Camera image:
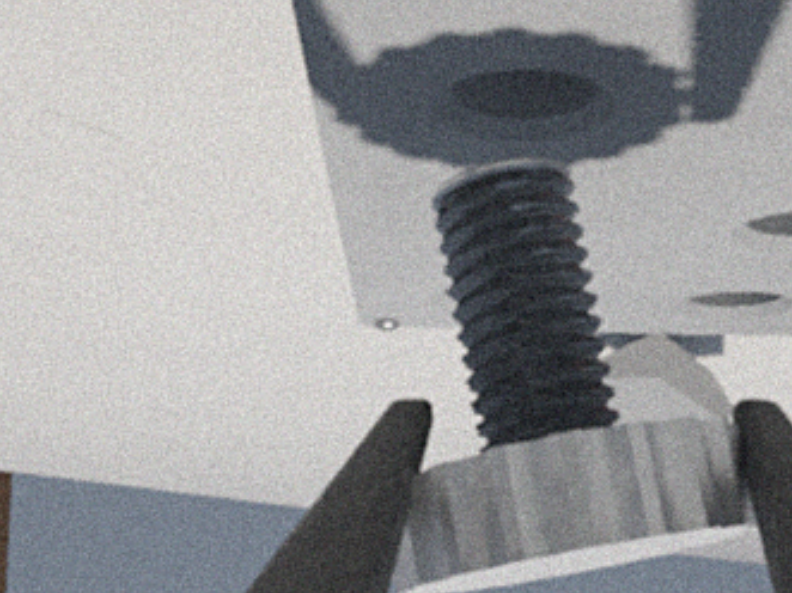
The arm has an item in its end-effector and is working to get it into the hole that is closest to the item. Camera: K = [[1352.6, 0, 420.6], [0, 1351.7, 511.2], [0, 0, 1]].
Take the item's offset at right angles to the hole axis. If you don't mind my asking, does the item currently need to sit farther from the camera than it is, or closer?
farther
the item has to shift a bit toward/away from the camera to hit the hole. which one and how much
away, 5 mm
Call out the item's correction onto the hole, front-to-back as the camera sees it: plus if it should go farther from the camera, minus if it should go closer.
+5 mm
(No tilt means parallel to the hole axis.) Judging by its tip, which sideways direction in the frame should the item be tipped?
Right
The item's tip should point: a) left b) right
b
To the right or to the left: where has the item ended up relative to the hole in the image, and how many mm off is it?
To the left, 3 mm
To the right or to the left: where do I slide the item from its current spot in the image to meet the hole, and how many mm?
To the right, 3 mm
